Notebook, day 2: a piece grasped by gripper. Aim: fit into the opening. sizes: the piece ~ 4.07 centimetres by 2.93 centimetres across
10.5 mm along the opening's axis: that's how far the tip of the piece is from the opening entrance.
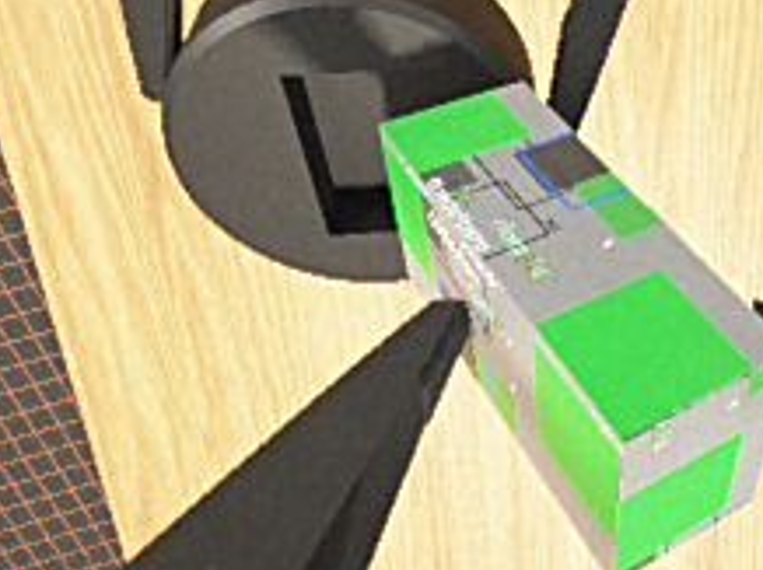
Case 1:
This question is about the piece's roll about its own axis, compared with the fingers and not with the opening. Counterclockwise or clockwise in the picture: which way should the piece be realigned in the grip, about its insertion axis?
counterclockwise

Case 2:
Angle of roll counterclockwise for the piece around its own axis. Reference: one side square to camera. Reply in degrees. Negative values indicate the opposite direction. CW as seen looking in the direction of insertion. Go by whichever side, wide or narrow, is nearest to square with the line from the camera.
-25

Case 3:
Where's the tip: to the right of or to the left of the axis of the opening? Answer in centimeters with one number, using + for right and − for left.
+1.69

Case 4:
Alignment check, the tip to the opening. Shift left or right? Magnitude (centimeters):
1.69 cm left

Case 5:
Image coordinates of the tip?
(463, 186)

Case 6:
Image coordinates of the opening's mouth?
(380, 158)

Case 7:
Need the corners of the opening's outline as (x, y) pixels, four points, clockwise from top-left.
(279, 75), (440, 68), (464, 226), (328, 236)

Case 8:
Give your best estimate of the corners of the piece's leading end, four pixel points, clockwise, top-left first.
(378, 124), (522, 80), (530, 235), (409, 282)

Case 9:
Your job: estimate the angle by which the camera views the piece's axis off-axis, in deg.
44

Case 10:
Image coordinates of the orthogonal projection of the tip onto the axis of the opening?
(377, 190)

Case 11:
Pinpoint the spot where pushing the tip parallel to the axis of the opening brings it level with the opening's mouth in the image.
(463, 155)

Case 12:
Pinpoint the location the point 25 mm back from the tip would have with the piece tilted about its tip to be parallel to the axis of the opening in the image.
(463, 272)
